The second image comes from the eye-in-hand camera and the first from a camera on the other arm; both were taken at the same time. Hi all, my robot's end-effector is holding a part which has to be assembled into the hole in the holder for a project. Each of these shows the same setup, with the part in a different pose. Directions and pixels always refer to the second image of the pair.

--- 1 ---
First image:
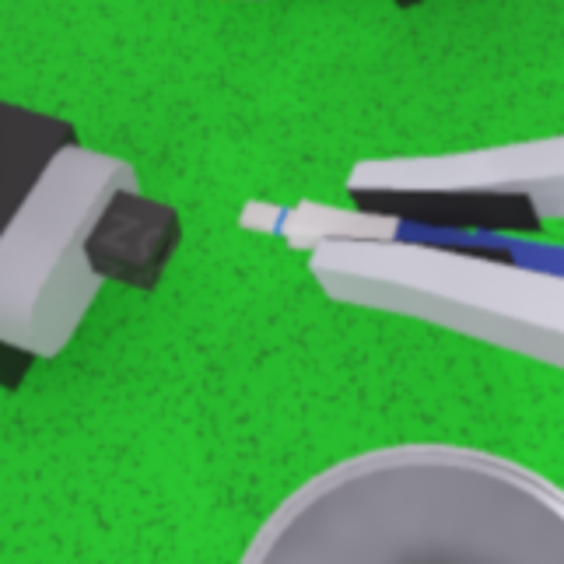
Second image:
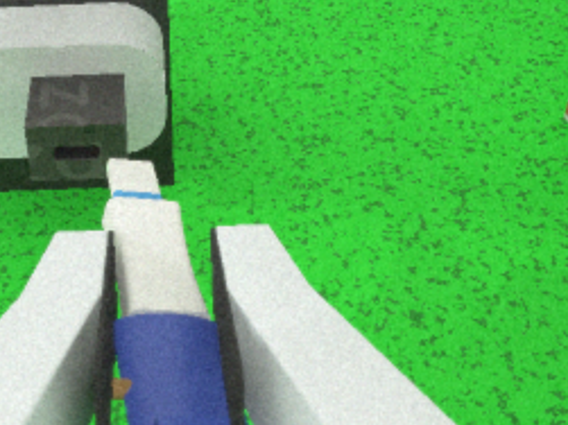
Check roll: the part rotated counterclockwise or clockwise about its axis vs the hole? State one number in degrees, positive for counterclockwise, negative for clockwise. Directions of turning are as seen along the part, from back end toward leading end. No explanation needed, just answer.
-15
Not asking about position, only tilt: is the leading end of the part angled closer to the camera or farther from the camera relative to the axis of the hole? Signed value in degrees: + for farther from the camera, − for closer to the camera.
+1
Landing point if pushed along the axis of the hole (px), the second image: (129, 101)
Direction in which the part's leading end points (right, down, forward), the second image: [-0.14, -0.56, 0.82]

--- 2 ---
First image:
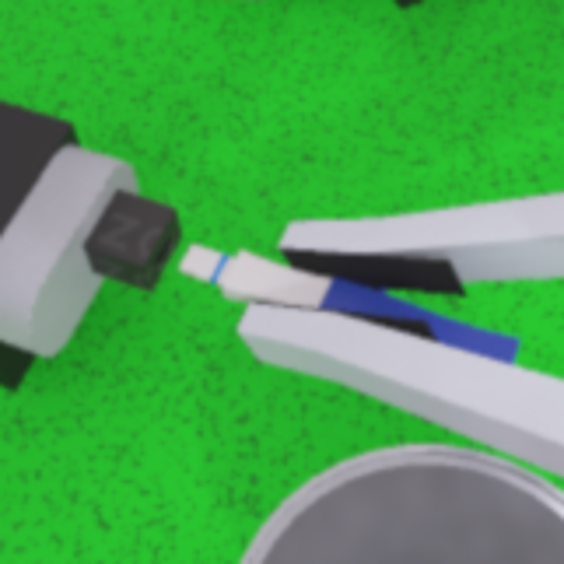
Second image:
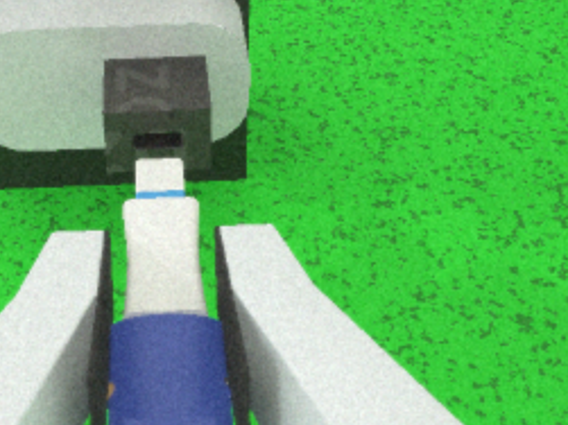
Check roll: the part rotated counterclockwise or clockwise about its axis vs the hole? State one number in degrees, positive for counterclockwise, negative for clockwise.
0
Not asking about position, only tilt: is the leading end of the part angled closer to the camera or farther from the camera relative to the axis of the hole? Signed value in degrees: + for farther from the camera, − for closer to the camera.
0
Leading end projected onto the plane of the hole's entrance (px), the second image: (158, 141)
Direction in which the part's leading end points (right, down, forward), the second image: [0.00, -0.57, 0.82]

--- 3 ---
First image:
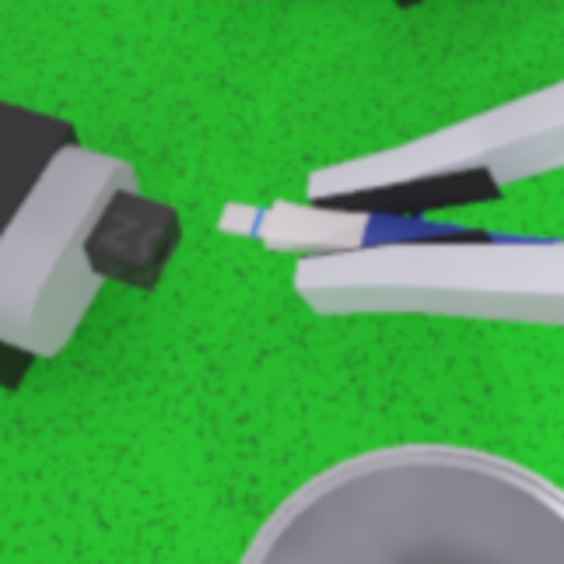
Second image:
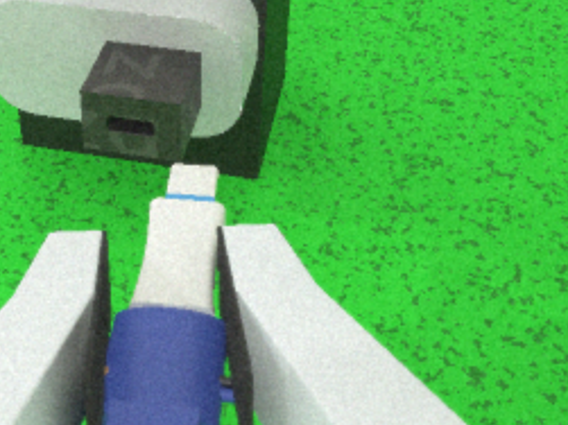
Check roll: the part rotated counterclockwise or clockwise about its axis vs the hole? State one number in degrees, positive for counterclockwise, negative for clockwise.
0
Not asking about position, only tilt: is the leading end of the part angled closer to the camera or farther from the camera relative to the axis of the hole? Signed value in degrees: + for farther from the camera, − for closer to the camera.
+7
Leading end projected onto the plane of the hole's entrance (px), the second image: (207, 133)
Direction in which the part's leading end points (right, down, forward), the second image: [0.15, -0.51, 0.85]
